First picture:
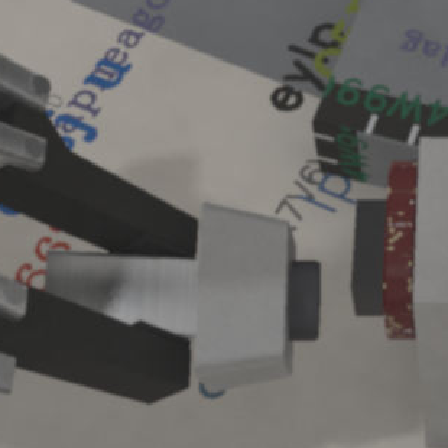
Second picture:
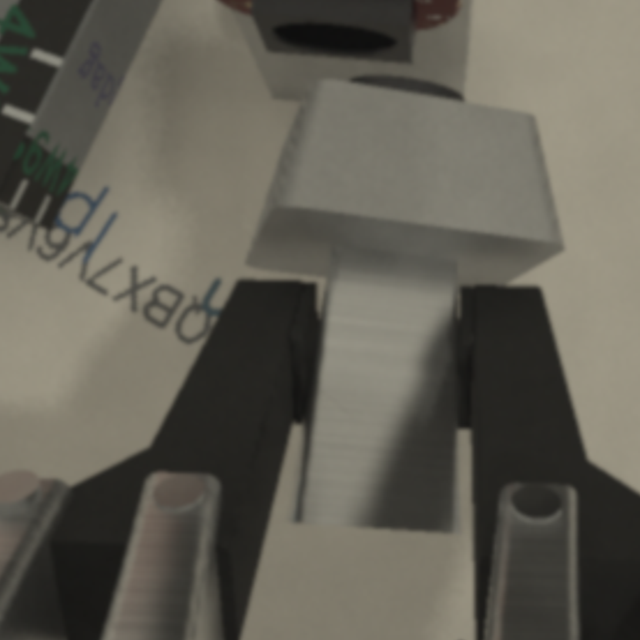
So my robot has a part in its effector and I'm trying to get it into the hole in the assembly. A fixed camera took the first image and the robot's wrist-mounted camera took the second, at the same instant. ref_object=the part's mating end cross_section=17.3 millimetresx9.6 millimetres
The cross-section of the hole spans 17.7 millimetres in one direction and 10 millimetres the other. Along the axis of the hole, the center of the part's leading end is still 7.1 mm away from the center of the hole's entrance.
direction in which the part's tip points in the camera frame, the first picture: [1.00, 0.01, 0.05]
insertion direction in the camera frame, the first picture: [1.00, 0.01, -0.01]
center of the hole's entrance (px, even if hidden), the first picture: (355, 257)
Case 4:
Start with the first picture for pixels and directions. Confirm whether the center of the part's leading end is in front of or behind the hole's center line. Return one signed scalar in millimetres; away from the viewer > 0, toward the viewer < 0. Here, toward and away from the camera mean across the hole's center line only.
-6
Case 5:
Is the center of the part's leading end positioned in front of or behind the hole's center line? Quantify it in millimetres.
6 mm in front
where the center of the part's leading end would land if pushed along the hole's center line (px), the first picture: (352, 300)
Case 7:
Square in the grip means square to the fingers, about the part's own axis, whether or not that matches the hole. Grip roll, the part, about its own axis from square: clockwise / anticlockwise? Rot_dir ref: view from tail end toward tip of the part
clockwise
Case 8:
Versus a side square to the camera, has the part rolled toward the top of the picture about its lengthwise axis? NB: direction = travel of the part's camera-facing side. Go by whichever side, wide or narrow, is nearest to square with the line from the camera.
yes
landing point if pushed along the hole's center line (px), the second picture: (411, 43)
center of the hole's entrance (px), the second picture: (334, 39)
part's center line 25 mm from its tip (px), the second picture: (393, 267)
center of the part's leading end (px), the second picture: (406, 91)
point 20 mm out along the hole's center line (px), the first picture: (264, 256)
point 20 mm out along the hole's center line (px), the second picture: (317, 175)
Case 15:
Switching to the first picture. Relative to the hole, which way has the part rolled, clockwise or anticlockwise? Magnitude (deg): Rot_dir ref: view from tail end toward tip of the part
16° clockwise
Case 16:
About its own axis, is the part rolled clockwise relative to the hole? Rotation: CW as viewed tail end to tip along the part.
yes
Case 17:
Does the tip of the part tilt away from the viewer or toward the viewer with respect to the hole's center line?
away
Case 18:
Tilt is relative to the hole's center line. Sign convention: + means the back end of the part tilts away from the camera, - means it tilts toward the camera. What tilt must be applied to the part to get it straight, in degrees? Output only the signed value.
+4
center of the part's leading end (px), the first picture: (319, 300)
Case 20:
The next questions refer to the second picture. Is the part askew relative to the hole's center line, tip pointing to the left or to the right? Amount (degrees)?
2° left
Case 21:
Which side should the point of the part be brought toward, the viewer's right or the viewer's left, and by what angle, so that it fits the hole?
The viewer's right, 2°
